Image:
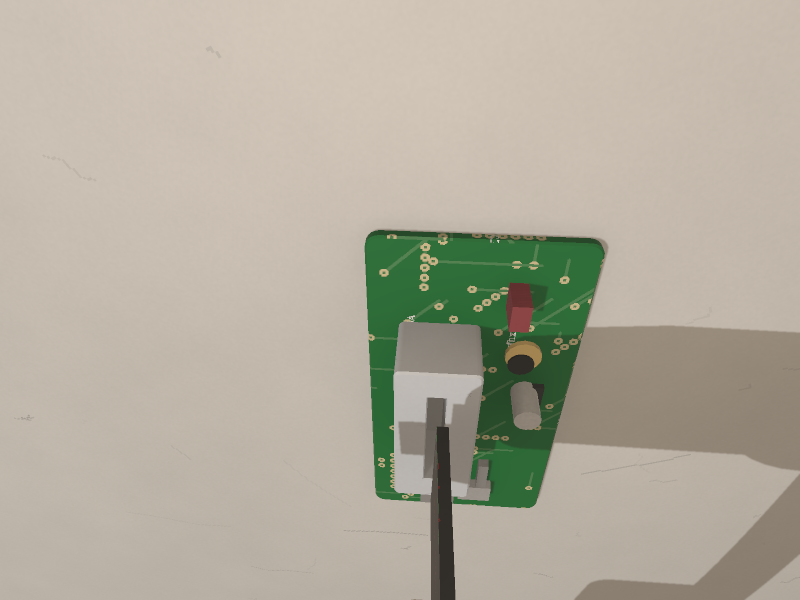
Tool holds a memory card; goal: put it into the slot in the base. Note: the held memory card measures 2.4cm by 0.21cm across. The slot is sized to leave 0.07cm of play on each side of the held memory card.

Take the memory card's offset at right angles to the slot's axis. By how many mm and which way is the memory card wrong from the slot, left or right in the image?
1 mm right
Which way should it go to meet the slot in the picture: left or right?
Left
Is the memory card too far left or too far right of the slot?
right
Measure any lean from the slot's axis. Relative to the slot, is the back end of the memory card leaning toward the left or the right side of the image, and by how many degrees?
Toward the right side, 2 degrees
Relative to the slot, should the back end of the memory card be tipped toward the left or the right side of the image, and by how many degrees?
Toward the left side, 2 degrees
